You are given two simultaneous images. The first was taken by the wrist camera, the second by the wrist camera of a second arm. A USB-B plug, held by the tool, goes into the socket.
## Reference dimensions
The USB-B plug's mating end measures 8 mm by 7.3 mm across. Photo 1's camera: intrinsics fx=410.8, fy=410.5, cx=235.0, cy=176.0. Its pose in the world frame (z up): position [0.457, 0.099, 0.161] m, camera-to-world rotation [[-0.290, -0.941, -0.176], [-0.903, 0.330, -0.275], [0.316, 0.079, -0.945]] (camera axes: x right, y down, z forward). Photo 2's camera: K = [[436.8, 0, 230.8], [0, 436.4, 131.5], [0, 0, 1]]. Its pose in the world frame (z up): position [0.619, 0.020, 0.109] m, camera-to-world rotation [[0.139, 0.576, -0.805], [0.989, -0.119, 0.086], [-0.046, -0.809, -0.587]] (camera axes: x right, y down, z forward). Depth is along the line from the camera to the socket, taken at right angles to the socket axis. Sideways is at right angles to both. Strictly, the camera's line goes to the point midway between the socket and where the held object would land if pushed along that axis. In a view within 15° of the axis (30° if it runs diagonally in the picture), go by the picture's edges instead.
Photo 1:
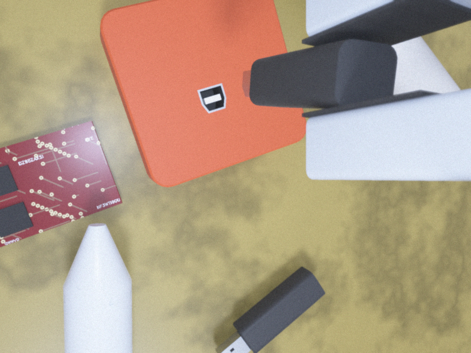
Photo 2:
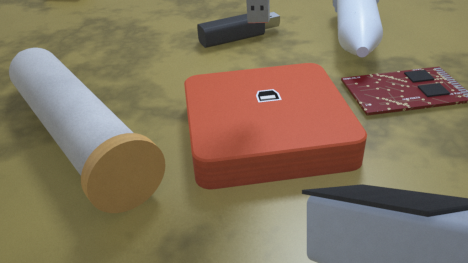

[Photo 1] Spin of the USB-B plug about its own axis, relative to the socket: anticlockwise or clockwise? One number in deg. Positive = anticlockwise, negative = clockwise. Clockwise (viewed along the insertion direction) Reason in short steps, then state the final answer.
Across its tip, its midline runs from [253, 97] to [255, 72]
Matched to the socket, that would run from [257, 97] to [251, 73]
So it's rolled about 20° clockwise
So: -20

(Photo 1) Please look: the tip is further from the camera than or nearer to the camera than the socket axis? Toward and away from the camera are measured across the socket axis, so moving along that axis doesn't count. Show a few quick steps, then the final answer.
Photo 1: tip at [254, 85], socket at [213, 98]
Photo 2: tip at [259, 20], socket at [267, 95]
Let g be the gap along the axis, d the offset away from photo 1's camera, and s the offset downward in photo 1
s ≈ 0.4 mm
In photo 1 it looks 12.9 mm out along the axis: 0.28 g + 0.96 d = 12.9
In photo 2 it looks 29.1 mm out along the axis: 0.85 g - 0.14 d + 0.5 s = 29.1
Solving: g = 34.6 mm, d = 3.4 mm
So: Further

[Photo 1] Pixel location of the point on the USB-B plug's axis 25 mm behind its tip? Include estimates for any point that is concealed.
[295, 81]

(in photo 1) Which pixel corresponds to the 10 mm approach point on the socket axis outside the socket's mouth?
[220, 96]

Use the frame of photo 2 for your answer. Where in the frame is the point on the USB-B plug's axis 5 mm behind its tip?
[258, 7]

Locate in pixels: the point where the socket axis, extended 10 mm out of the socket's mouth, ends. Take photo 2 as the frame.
[267, 75]

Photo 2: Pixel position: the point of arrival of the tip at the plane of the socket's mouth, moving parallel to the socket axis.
[260, 96]

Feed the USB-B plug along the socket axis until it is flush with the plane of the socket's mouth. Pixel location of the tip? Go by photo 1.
[221, 96]

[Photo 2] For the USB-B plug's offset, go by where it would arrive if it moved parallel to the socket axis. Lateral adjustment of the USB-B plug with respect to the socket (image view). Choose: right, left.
Right

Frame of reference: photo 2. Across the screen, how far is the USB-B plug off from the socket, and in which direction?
3.3 mm to the left

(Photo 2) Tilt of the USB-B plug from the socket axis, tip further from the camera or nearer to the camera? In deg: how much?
6 degrees nearer
